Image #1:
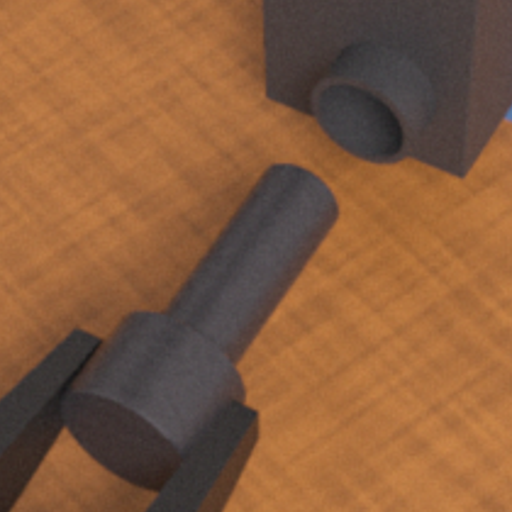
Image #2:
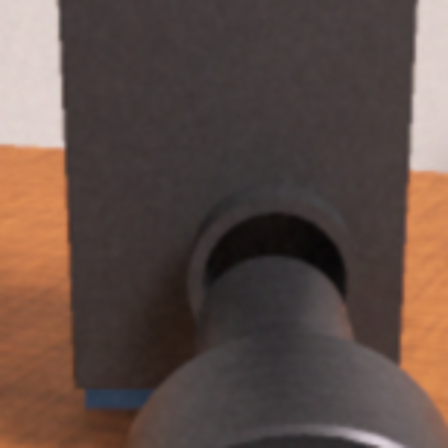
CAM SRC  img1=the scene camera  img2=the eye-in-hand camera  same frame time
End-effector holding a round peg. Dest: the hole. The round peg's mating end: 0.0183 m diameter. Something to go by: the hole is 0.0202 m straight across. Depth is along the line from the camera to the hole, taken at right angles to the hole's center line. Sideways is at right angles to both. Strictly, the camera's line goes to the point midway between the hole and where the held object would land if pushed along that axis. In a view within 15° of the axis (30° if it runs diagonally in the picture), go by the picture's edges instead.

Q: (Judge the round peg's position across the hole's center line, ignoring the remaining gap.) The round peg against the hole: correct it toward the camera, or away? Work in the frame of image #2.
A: away
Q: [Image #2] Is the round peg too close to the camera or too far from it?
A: Too close
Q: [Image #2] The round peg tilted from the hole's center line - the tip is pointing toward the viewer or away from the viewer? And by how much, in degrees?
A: 0.0°
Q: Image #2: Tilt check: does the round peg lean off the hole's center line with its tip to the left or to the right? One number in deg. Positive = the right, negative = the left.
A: 0.0
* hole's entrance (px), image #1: [361, 121]
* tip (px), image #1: [303, 192]
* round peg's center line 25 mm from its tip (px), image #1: [242, 278]
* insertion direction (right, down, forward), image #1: [0.49, -0.75, 0.45]
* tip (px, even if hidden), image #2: [271, 327]
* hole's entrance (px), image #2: [274, 284]
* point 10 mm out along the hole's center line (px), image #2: [277, 304]
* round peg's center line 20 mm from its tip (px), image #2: [277, 383]
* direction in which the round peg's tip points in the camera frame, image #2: [0.03, -0.34, 0.94]
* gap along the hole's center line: 23.2 mm
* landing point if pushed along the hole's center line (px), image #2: [267, 278]
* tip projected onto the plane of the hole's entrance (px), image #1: [356, 117]
